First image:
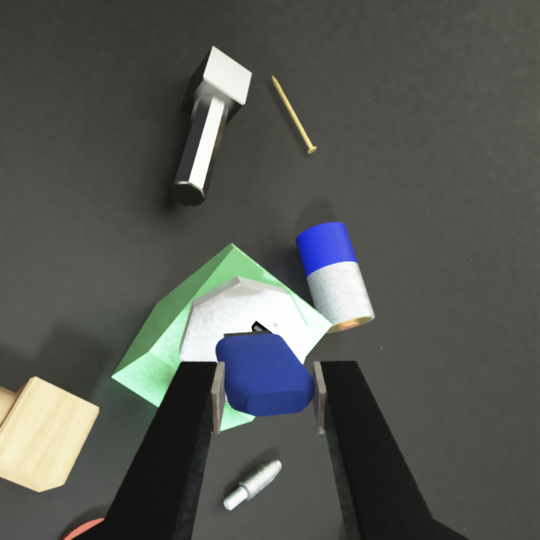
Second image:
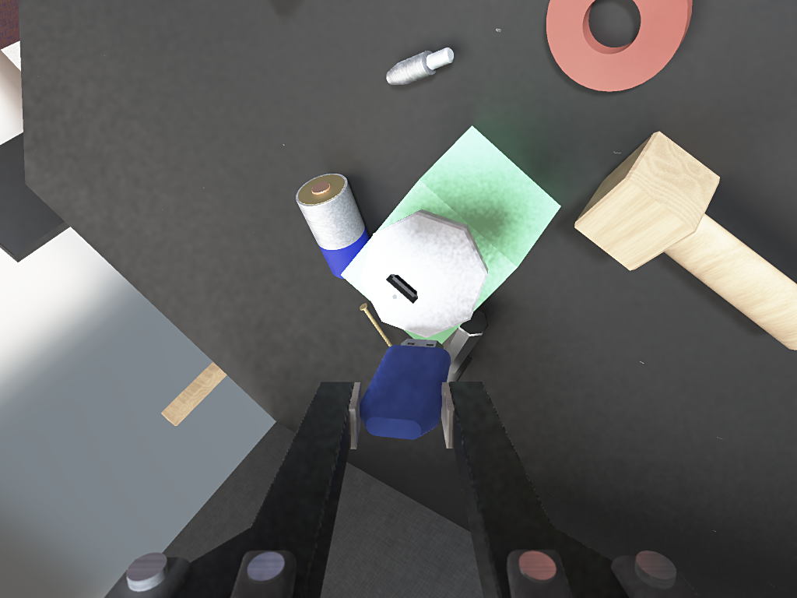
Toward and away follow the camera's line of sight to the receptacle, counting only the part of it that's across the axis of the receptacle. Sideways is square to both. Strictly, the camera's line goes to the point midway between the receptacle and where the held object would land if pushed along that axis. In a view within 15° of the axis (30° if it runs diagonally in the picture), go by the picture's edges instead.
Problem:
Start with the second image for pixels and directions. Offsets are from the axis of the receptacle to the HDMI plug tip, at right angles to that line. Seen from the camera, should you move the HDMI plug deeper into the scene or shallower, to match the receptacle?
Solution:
Shallower

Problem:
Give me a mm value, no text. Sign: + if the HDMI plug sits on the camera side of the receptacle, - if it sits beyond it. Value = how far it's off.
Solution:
-4.5

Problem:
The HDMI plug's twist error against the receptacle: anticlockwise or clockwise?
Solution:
The twist error is anticlockwise.

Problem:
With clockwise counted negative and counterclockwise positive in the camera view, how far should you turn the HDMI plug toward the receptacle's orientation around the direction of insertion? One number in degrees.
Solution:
-40°

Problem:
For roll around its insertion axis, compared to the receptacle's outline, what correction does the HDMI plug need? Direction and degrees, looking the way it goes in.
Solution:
Clockwise 40°

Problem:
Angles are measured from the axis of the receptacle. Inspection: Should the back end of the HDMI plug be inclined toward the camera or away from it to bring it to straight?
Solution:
The back end should be inclined 3° toward the camera.

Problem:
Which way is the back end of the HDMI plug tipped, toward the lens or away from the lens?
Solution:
Away from the lens

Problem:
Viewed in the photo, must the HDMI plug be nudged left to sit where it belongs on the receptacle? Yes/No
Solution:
Yes
